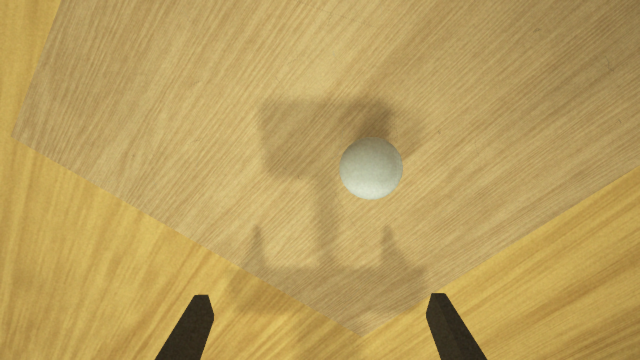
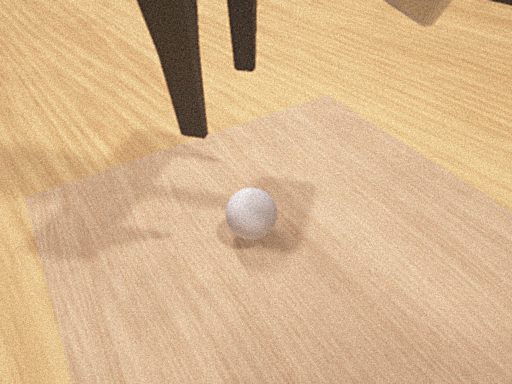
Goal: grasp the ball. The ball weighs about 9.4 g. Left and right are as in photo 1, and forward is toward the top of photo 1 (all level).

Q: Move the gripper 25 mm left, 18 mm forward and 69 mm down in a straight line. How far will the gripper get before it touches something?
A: About 50 mm
